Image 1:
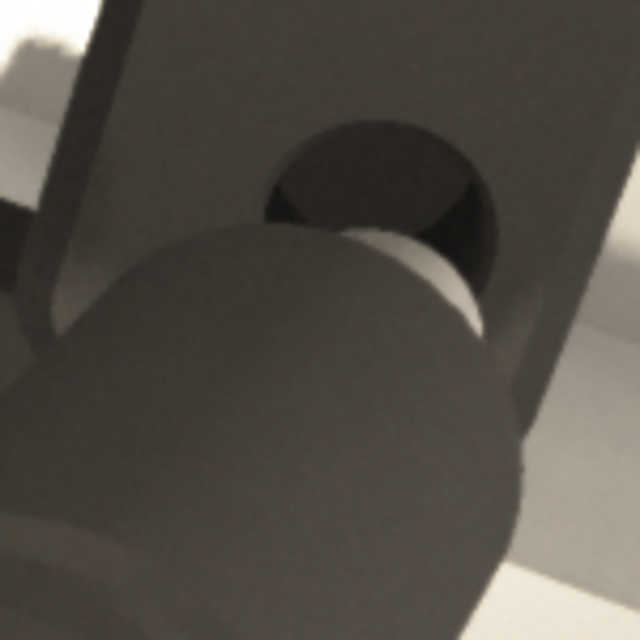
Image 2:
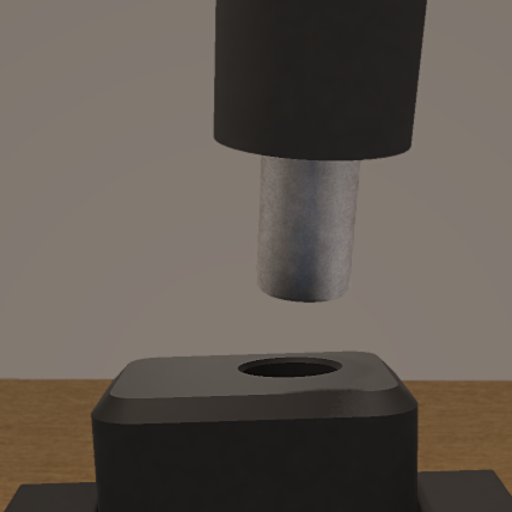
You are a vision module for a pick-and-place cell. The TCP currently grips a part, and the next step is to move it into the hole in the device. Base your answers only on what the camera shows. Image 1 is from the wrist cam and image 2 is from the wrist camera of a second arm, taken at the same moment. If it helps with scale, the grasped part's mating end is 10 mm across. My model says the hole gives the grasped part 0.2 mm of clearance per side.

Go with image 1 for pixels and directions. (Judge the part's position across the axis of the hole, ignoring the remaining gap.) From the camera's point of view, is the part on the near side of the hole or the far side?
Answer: The far side.
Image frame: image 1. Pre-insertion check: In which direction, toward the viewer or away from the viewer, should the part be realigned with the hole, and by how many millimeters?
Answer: Toward the viewer, 2 mm
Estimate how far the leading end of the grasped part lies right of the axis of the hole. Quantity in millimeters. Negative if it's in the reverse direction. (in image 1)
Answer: 0
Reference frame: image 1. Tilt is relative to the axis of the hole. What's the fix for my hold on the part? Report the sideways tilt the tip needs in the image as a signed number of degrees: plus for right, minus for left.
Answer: -14°
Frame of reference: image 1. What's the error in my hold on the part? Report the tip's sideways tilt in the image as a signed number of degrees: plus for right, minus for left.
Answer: 14°
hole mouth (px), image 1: (372, 239)
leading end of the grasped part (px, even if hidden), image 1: (373, 334)
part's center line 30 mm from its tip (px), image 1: (177, 591)
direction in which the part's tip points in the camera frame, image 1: [0.41, -0.38, 0.83]
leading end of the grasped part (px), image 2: (302, 287)
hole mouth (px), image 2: (289, 366)
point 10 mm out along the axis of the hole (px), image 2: (287, 274)
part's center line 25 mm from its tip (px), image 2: (318, 37)
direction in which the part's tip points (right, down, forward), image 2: [-0.04, 0.89, 0.45]
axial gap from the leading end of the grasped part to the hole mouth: 9 mm
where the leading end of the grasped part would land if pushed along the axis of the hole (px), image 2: (304, 365)
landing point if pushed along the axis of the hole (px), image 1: (374, 273)
